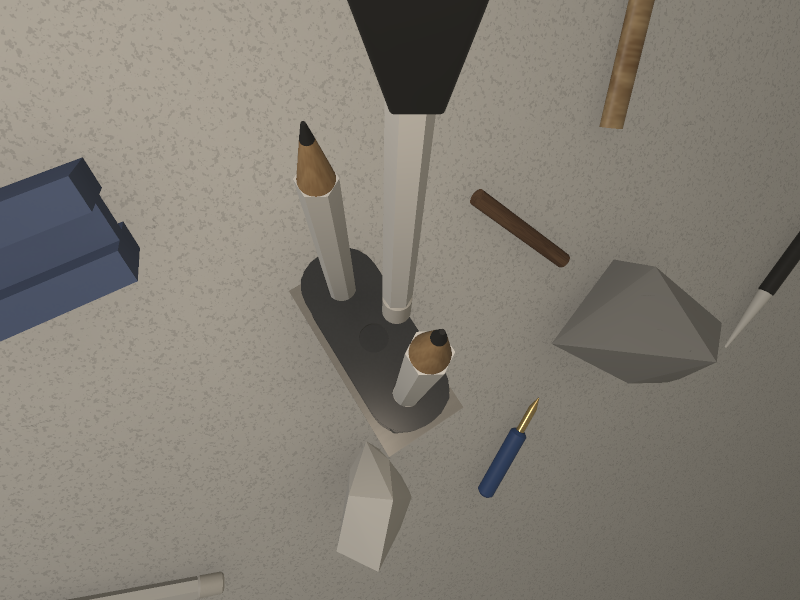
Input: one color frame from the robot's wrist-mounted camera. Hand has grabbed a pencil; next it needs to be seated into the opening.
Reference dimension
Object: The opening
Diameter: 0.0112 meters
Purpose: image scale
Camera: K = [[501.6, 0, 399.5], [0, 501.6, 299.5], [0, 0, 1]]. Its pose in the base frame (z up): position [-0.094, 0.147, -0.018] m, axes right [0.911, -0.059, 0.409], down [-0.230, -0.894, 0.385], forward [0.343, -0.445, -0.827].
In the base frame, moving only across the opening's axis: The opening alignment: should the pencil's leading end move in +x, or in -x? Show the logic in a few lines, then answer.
Move right ≈ -8.2 mm, along [0.92, -0.09, 0.38]
Move down in the image ≈ 8.3 mm, along [-0.32, -0.74, 0.60]
x: -8.2 × 0.92 + 8.3 × -0.32 = -10.2 mm
Answer: -x
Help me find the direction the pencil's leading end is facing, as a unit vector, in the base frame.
[0.17, -0.80, -0.58]
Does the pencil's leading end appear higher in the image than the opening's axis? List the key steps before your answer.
Leading end at [396, 312], opening at [373, 337]
Gap along the axis ≈ 6.6 mm
Pushed straight in, it lands at [395, 316]
Its miss has a component of 21.6 px up in the image
Scale that way ≈ 2.6 px/mm
Offset = 21.6 / 2.6 = 8.3 mm
Answer: yes
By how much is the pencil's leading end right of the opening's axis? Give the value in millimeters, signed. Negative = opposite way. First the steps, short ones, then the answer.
Leading end at [396, 312], opening at [373, 337]
Gap along the axis ≈ 6.6 mm
Pushed straight in, it lands at [395, 316]
Its miss has a component of 21.7 px right
Scale that way ≈ 2.66 px/mm
Offset = 21.7 / 2.66 = 8.2 mm
Answer: 8.2
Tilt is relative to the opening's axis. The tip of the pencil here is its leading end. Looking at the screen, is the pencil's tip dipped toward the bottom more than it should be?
Yes
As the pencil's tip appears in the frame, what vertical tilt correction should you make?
Tip tilted up
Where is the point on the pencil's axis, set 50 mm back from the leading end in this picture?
[401, 234]
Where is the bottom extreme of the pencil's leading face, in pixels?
[396, 322]
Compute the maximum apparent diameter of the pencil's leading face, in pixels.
23 px
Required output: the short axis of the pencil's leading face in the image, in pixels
21 px
